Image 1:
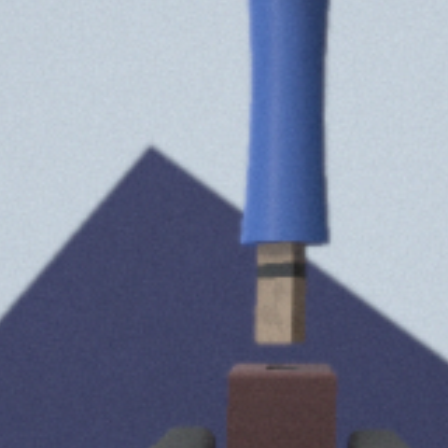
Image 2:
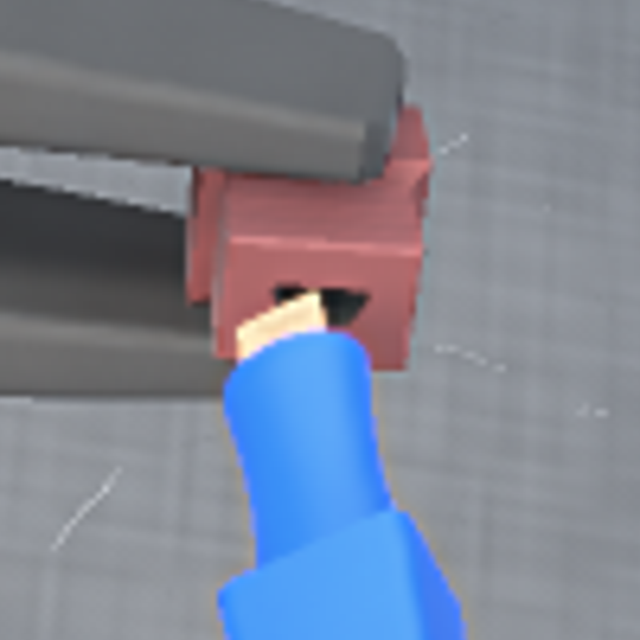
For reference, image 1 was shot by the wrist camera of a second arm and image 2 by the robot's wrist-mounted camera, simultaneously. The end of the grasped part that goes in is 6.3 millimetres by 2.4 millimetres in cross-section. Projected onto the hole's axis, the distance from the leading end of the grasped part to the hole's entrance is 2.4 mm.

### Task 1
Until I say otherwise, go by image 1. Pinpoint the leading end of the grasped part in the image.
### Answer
[283, 343]
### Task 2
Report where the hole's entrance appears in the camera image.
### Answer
[282, 367]
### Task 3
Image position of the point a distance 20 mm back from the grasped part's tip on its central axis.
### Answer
[286, 130]
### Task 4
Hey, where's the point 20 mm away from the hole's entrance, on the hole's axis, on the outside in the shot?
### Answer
[284, 157]
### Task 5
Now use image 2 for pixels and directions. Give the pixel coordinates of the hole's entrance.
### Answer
[319, 306]
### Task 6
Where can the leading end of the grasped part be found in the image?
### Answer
[283, 321]
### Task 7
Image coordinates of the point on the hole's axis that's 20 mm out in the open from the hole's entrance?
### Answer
[339, 447]
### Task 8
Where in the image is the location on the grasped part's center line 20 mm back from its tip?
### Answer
[311, 466]
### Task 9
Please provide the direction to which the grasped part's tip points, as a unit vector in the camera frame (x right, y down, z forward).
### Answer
[-0.03, -0.56, 0.83]
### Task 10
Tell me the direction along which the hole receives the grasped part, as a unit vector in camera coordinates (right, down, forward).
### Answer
[0.01, -0.55, 0.84]
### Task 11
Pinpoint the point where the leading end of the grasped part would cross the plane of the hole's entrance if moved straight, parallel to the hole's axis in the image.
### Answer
[281, 305]
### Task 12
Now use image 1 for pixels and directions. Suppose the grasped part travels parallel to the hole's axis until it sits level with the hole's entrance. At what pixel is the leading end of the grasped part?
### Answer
[283, 369]
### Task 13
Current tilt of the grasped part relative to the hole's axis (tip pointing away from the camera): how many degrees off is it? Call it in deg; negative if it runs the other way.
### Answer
-2.1
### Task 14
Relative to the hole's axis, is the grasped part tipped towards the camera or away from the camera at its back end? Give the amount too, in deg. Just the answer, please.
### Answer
2.1 deg away
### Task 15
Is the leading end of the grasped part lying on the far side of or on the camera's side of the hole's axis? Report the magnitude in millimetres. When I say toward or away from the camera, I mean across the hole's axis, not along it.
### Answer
2.7 mm to the camera's side
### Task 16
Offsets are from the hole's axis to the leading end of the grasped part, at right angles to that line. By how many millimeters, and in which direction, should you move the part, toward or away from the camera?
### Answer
2.7 mm away from the camera
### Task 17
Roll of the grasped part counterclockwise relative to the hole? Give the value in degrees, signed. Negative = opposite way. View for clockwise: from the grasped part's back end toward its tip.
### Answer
32.2
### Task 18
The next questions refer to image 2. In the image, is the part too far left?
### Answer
Yes
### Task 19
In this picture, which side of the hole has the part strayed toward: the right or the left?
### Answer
It has strayed toward the left.
